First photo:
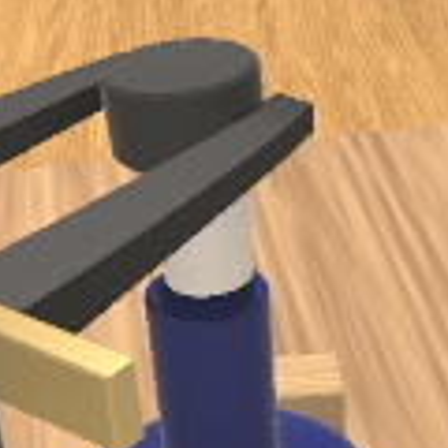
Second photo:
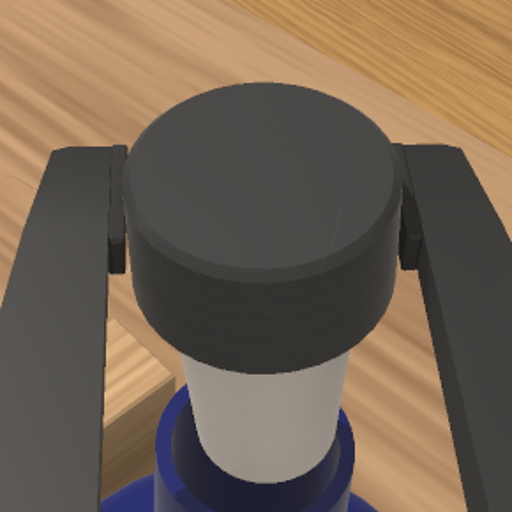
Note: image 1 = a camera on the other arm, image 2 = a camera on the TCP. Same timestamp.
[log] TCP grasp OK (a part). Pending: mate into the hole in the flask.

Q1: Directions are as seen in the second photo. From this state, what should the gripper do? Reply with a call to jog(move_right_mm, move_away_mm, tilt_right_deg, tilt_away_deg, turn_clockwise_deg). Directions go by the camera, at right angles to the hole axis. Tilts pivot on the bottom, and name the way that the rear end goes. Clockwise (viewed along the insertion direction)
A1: jog(-1.2, -0.3, 4, 1, 0)
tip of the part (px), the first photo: (209, 274)
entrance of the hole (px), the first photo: (206, 292)
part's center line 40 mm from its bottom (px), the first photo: (183, 96)
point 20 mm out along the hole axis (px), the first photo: (199, 210)
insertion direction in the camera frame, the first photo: [0.02, 0.81, 0.59]
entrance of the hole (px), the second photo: (255, 443)
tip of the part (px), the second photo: (266, 420)
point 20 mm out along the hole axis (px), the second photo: (263, 348)
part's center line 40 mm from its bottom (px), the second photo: (262, 208)
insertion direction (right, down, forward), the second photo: [-0.05, 0.81, 0.58]
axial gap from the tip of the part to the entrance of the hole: 4.9 mm
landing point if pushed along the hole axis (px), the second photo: (264, 442)
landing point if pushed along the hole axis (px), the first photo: (211, 293)

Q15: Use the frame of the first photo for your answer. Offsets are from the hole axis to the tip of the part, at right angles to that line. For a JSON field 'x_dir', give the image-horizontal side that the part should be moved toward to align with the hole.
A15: left

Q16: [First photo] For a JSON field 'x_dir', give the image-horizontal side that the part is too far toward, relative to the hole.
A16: right
